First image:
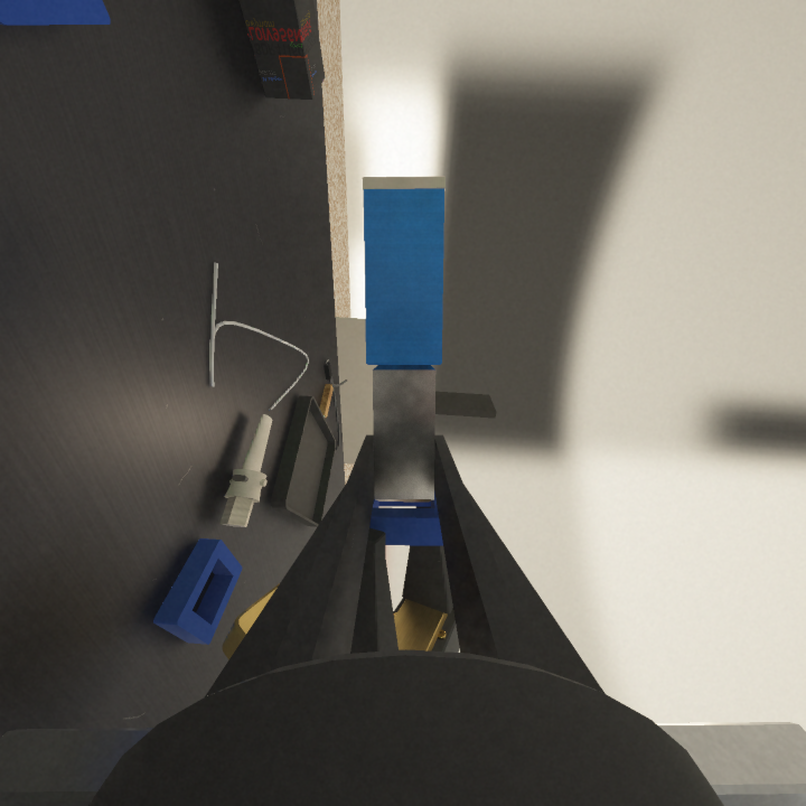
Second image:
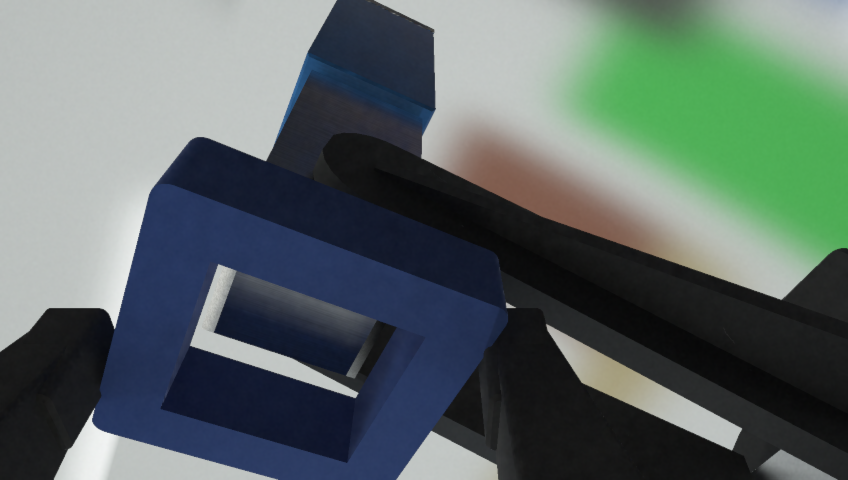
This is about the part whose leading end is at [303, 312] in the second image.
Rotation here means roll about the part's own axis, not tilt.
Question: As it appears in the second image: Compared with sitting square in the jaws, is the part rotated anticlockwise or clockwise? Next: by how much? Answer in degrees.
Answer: Clockwise, 25 degrees
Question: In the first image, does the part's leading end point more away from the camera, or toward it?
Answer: Toward
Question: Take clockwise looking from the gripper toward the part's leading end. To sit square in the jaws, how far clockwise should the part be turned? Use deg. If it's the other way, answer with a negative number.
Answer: -25
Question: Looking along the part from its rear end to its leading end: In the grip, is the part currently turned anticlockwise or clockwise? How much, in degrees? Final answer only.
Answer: Clockwise, 25 degrees
